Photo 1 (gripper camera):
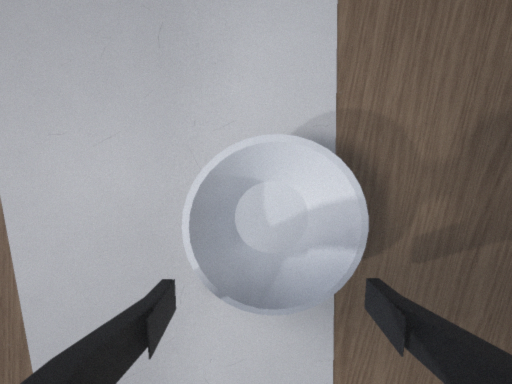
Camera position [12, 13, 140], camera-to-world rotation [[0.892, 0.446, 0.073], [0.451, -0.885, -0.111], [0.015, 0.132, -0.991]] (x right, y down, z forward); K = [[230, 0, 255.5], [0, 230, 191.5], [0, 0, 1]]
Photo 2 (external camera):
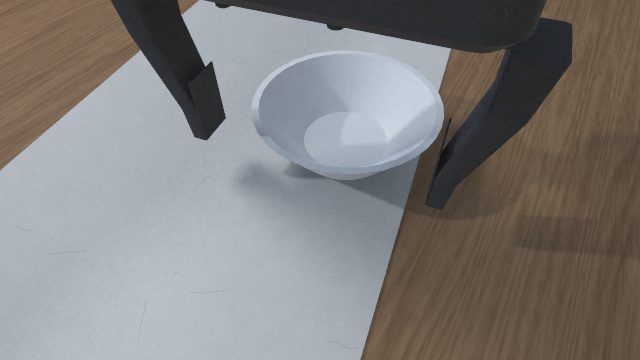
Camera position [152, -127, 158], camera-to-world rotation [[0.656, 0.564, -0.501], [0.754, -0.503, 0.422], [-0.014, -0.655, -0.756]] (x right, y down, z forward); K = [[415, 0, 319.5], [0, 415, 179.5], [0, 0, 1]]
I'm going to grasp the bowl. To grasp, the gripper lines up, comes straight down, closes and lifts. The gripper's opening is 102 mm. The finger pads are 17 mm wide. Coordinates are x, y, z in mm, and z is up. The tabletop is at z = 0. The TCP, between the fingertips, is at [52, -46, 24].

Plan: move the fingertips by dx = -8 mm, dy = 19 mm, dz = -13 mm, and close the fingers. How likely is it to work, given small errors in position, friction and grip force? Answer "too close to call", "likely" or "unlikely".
likely

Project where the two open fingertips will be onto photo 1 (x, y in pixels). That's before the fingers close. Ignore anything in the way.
[184, 248] and [360, 247]

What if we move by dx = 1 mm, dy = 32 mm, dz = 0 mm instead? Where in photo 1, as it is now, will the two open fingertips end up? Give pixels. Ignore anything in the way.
[203, 243] and [398, 243]

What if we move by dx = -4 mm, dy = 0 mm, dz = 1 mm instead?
[167, 292] and [359, 291]
